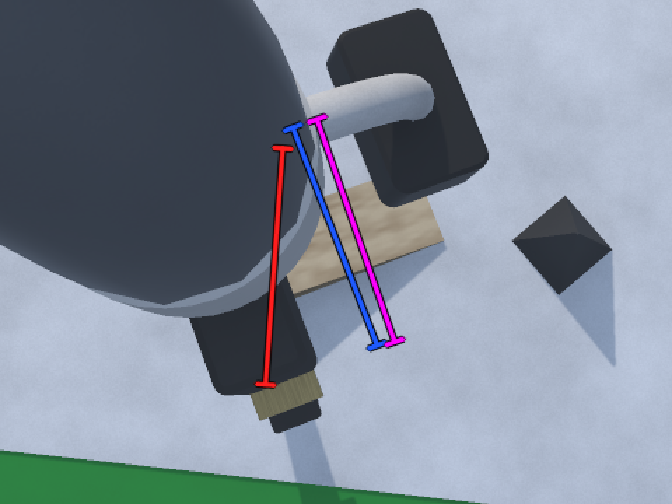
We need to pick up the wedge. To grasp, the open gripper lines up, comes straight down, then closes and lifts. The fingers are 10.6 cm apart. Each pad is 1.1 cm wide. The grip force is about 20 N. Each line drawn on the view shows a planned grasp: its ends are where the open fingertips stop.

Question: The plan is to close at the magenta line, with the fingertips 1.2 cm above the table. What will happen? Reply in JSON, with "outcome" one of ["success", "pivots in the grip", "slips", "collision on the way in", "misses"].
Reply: {"outcome": "success"}
